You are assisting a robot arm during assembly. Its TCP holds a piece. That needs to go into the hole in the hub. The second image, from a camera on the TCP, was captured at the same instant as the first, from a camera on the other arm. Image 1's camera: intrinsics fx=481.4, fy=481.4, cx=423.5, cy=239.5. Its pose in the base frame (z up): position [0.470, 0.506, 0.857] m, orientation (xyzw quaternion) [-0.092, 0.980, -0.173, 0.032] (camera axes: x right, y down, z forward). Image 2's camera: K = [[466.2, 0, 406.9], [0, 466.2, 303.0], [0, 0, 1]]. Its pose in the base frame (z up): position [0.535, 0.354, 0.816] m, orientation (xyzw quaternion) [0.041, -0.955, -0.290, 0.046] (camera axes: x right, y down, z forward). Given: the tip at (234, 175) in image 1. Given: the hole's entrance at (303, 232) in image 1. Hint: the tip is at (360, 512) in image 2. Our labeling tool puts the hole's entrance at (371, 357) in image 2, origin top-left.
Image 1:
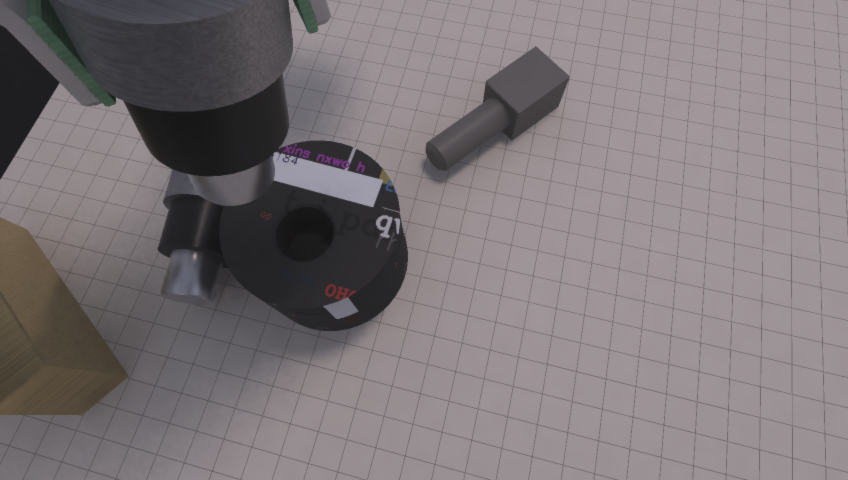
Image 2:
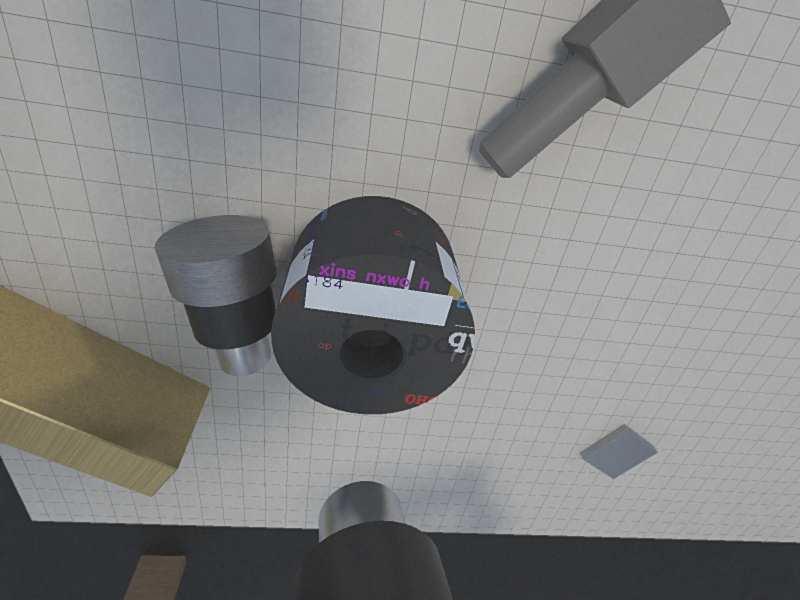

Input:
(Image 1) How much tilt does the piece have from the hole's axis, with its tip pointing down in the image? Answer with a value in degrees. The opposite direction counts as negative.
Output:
12
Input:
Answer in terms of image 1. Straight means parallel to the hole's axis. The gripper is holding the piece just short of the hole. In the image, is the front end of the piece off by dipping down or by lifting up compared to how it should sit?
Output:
down
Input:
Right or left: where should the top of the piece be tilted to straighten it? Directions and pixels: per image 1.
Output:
left
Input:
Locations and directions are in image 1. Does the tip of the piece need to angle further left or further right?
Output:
Further right
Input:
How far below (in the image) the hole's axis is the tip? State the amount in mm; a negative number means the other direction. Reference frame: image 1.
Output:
5
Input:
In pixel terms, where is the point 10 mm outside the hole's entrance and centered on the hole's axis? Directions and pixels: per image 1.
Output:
(296, 221)
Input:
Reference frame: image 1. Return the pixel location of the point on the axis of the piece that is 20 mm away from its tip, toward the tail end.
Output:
(216, 115)
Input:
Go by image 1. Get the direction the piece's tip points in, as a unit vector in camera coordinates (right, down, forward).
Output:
[-0.13, 0.53, 0.84]
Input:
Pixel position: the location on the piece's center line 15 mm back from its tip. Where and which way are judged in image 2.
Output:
(367, 566)
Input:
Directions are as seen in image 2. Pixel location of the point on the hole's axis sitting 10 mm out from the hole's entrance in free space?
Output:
(371, 378)
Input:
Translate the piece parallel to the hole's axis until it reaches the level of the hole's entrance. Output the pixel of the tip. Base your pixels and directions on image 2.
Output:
(363, 368)
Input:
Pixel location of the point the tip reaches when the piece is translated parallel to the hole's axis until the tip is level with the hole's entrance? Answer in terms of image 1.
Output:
(293, 244)
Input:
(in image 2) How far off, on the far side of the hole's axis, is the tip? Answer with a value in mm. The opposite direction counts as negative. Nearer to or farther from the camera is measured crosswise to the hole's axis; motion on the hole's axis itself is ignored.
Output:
5
